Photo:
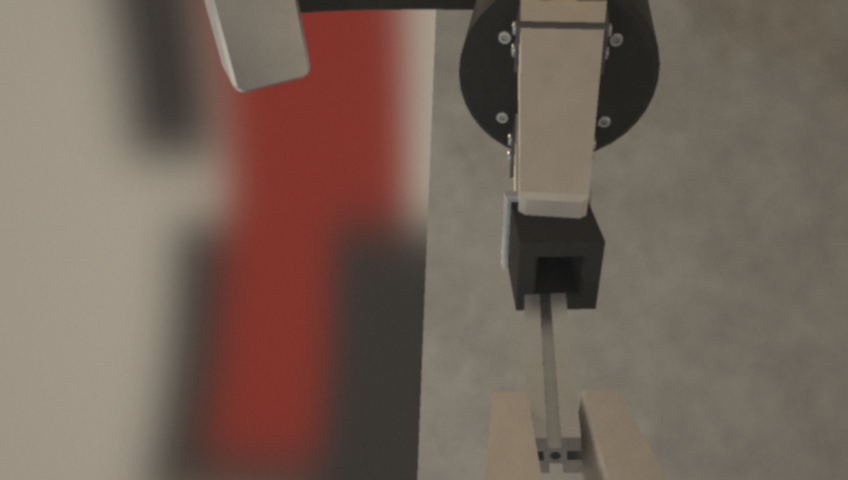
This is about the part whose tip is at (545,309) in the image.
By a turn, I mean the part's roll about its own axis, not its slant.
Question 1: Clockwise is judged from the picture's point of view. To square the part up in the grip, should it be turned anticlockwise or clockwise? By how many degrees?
Clockwise, 7 degrees
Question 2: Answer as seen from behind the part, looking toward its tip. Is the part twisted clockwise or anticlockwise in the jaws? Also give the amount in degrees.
Anticlockwise, 7 degrees
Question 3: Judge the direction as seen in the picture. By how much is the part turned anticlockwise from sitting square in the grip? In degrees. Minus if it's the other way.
7
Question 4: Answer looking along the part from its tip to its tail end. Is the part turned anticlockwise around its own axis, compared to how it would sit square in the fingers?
No
